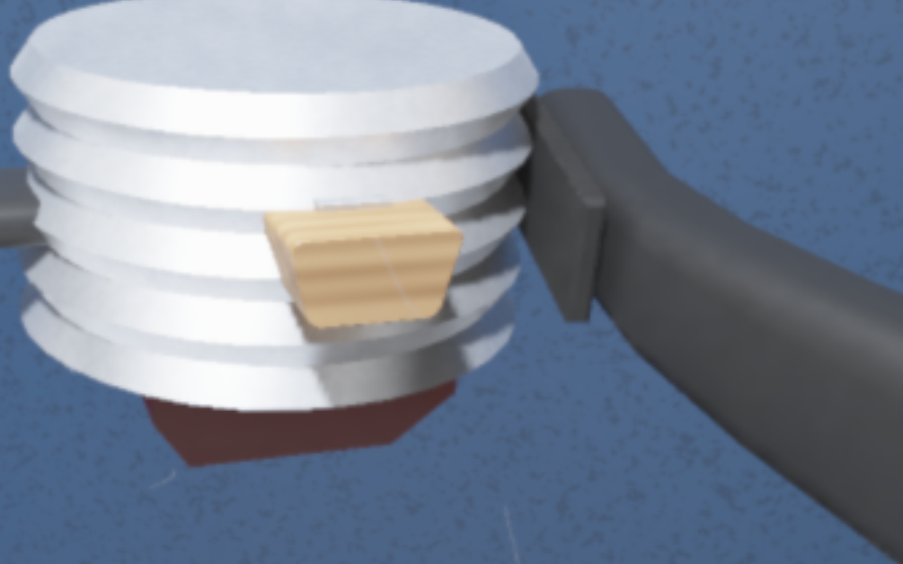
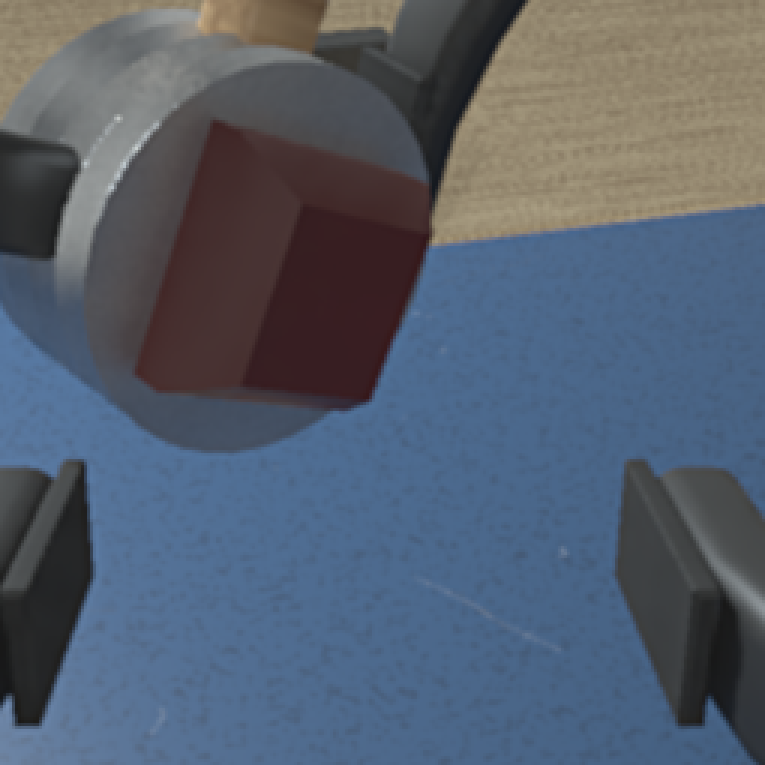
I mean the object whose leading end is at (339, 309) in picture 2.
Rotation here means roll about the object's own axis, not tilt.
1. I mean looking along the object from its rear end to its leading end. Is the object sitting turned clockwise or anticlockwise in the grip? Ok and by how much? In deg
Anticlockwise, 13°
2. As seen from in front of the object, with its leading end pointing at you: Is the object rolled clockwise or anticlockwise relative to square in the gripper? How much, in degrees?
Clockwise, 13°
